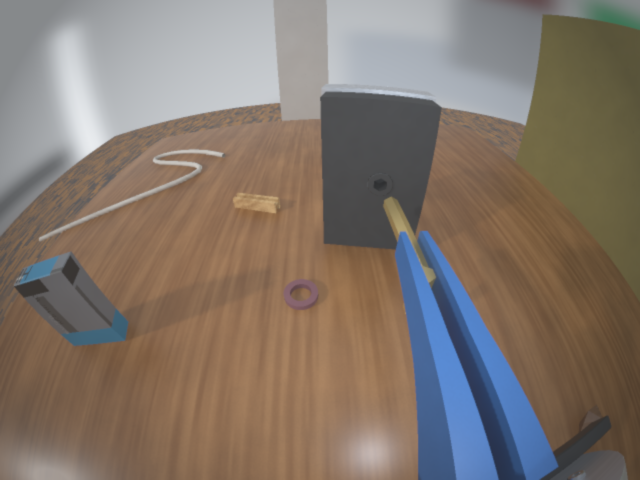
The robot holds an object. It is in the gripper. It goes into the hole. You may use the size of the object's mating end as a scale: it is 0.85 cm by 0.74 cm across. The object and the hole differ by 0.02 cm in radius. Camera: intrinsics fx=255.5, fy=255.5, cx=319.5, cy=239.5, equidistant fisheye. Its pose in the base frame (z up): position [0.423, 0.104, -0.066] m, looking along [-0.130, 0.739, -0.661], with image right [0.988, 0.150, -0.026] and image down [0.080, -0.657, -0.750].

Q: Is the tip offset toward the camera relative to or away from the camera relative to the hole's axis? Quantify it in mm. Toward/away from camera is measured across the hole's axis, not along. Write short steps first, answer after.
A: Tip at (390, 202), hole at (380, 185)
Gap along the axis ≈ 14.2 mm
Pushed straight in, it lands at (388, 189)
Its miss has a component of 5.5 px away from the camera
Scale that way ≈ 1.47 px/mm
Offset = 5.5 / 1.47 = 3.7 mm
=> 3.7 mm away
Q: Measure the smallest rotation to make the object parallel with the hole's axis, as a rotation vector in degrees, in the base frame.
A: [0, 0, -11]
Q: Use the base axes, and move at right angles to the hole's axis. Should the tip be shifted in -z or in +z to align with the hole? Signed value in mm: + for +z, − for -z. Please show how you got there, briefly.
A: Move right ≈ -4.4 mm, along [0.98, 0.00, 0.21]
Move away from the camera ≈ -3.8 mm, along [0.21, 0.00, -0.98]
z: -4.4 × 0.21 + -3.8 × -0.98 = 2.8 mm
=> 2.8
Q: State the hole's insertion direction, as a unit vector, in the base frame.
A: [0.00, 1.00, 0.00]
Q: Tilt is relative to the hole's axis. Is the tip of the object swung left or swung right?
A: It's swung left.
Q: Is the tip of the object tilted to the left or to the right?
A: The tip is tilted to the left.
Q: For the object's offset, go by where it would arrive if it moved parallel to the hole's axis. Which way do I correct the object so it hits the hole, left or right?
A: left
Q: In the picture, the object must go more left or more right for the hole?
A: More left
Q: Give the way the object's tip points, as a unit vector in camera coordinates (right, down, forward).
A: [-0.03, -0.66, 0.75]
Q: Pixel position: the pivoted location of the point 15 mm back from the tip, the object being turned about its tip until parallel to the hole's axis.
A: (392, 218)
